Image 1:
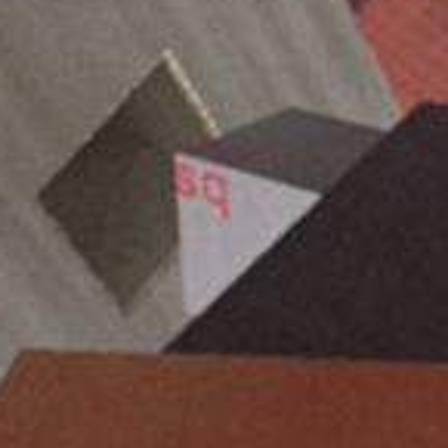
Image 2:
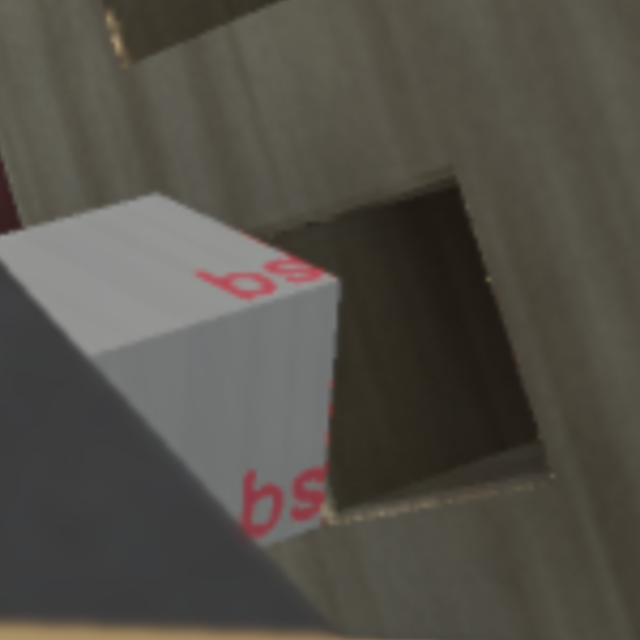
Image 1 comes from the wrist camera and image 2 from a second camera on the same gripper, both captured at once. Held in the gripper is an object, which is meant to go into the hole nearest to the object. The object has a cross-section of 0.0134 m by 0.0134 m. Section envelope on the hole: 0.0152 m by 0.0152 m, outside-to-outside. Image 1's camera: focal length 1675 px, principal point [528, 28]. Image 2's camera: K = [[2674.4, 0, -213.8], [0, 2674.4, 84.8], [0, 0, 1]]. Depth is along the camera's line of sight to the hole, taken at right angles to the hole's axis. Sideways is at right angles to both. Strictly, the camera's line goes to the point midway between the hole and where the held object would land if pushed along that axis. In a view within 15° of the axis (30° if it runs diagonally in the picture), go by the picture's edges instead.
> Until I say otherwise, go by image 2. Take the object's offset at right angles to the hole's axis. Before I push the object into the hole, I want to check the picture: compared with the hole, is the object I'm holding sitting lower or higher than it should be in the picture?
higher
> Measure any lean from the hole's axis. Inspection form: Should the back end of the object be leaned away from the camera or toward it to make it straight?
The back end should be leaned 4° toward the camera.
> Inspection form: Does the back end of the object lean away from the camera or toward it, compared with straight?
The back end leans 4° away from the camera.
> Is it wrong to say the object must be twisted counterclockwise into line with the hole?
No
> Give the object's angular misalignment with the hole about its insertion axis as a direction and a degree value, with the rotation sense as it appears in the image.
clockwise 31 deg
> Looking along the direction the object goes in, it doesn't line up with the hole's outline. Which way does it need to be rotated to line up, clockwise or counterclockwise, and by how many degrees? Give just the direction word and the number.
counterclockwise 31
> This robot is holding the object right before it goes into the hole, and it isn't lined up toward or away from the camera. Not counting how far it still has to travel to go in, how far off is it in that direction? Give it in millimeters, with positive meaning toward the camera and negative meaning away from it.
-2.4 mm
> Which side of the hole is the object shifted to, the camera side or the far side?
The far side, 2.4 mm.
